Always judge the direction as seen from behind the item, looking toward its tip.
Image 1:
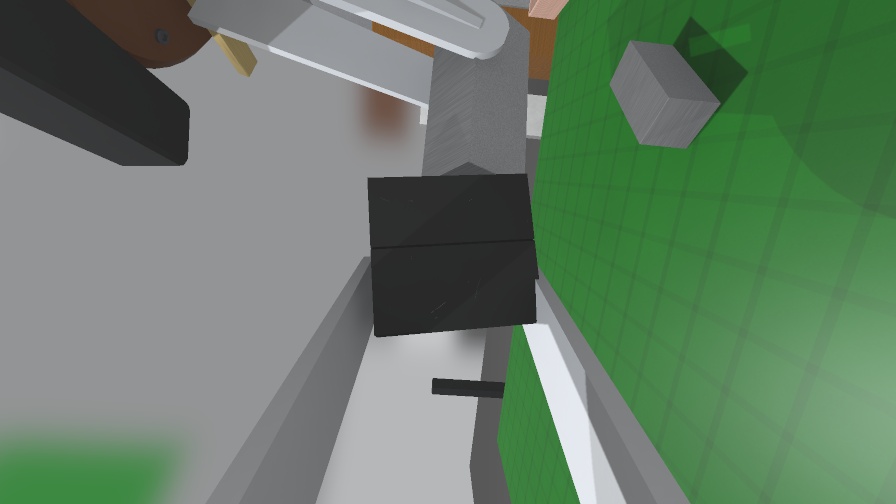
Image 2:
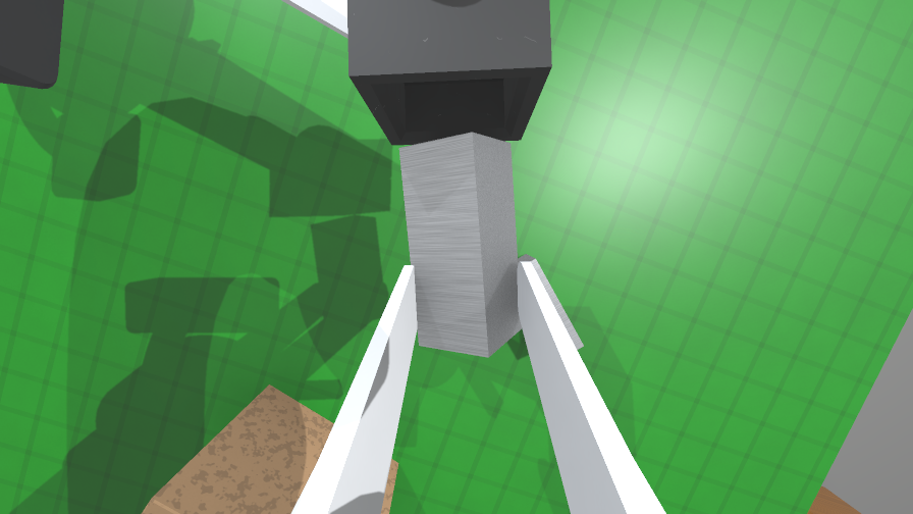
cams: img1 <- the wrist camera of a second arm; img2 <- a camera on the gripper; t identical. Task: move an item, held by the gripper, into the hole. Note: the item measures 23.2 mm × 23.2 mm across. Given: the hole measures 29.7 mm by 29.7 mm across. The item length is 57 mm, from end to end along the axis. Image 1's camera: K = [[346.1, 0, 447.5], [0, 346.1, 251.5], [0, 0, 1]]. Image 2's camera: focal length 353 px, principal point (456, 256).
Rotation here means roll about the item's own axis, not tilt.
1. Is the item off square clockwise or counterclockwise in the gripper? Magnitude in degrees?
31 deg counterclockwise
